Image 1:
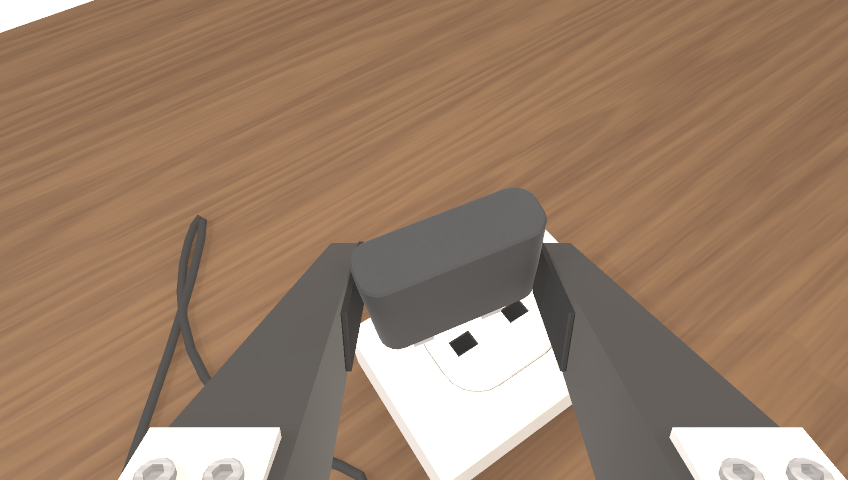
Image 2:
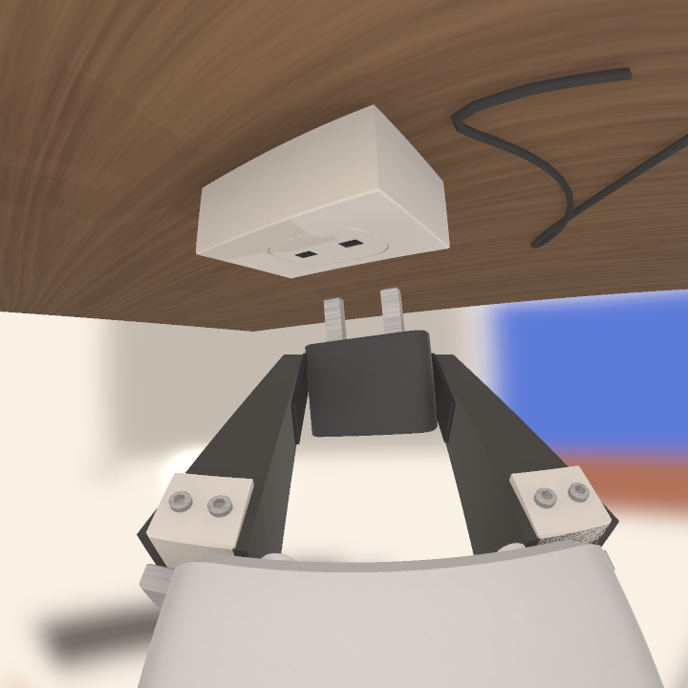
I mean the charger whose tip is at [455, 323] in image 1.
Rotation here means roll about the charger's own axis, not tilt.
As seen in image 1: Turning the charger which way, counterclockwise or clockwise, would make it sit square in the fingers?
Clockwise
